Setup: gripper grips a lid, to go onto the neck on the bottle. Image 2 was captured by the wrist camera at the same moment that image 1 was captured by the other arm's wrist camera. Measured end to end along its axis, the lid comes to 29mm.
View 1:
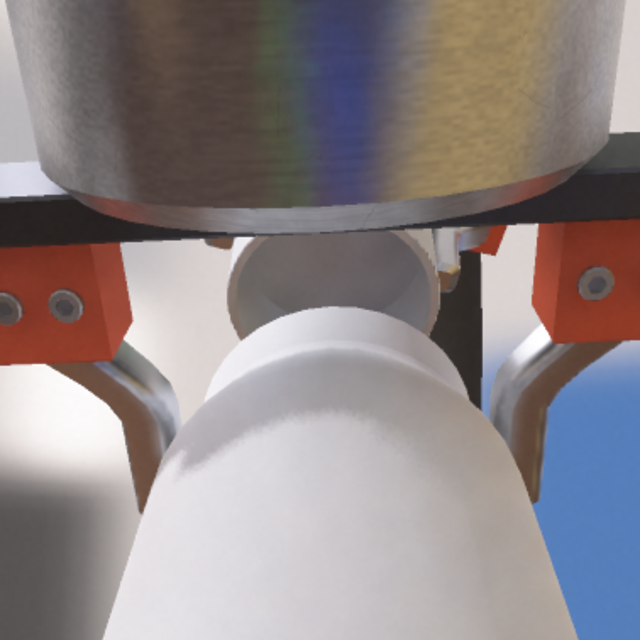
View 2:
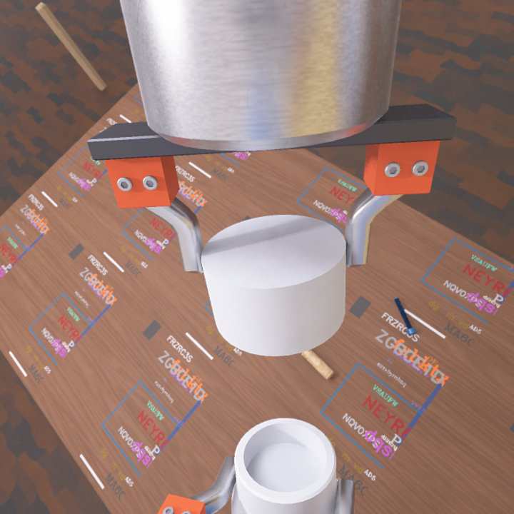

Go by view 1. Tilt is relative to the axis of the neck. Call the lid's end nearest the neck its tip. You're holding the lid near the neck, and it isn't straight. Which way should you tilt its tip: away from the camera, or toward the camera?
toward

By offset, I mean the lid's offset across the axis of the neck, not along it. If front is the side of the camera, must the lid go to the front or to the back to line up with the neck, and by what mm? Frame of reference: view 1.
To the front, 4.9 mm.

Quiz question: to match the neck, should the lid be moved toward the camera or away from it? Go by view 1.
Toward it
